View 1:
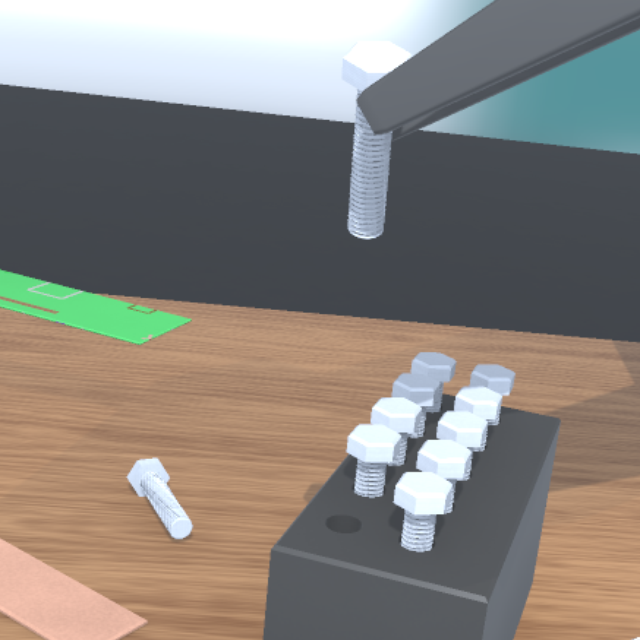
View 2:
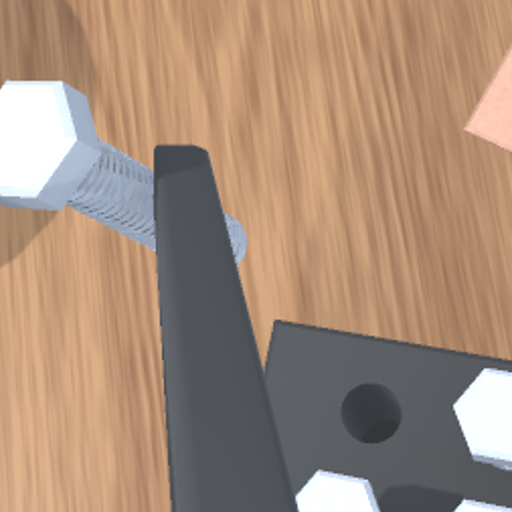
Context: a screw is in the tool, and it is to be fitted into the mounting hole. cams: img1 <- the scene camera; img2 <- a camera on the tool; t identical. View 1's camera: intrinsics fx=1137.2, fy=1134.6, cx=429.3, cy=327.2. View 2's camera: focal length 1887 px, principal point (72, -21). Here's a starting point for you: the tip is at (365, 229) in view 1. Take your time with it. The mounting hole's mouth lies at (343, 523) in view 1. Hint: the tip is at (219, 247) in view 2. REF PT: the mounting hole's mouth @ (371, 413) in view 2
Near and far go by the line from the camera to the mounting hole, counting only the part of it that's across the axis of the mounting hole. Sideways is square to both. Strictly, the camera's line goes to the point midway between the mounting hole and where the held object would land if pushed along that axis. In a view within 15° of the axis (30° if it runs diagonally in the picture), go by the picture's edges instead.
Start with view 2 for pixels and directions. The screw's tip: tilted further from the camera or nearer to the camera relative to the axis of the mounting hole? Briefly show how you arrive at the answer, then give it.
Tip at (219, 247)
30 mm back along its center line: (24, 139)
If it were straight, that would be at (146, 123)
The difference has a component of 53.2 px further from the camera
At about 11.86 px/mm, that's 53.2 / 11.86 = 4.5 mm
Its back end leans asin(4.5 / 30) = 9° that way, so its tip points nearer to the camera
Answer: Nearer

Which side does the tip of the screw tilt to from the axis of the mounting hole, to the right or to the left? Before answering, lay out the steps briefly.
Tip at (219, 247)
30 mm back along its center line: (24, 139)
If it were straight, that would be at (146, 123)
The difference has a component of 117.2 px to the left
At about 13.11 px/mm, that's 117.2 / 13.11 = 8.9 mm
Its back end leans asin(8.9 / 30) = 17° that way, so its tip points to the right
Answer: Right

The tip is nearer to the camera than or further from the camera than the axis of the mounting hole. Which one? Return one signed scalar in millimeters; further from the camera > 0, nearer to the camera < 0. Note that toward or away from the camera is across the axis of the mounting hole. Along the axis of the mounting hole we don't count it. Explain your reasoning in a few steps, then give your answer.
View 2: tip at (219, 247), mounting hole at (371, 413)
View 1: tip at (365, 229), mounting hole at (343, 523)
Let g be the gap along the axis, d the offset away from view 2's camera, and s the offset to the right in view 2
s ≈ -5.5 mm
In view 2 it looks 18.4 mm out along the axis: 0.25 g + 0.97 d + 0.05 s = 18.4
In view 1 it looks 47.7 mm out along the axis: 0.87 g - 0.19 d + 0.45 s = 47.7
Solving: g = 58.6 mm, d = 4.2 mm
Answer: +4.2

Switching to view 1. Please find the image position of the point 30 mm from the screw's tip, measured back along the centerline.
(378, 60)

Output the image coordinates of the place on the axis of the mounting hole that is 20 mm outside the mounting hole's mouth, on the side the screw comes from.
(354, 426)

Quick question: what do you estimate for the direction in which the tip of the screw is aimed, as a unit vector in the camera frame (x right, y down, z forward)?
[-0.10, 0.78, 0.62]

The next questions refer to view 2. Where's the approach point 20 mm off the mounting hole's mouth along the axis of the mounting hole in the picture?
(349, 368)

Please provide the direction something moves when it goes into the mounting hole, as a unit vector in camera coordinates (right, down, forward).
[0.25, 0.43, 0.87]

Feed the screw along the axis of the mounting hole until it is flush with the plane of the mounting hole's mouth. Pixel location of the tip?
(311, 403)

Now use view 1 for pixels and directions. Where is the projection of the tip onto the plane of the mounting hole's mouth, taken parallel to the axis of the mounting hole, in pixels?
(332, 541)
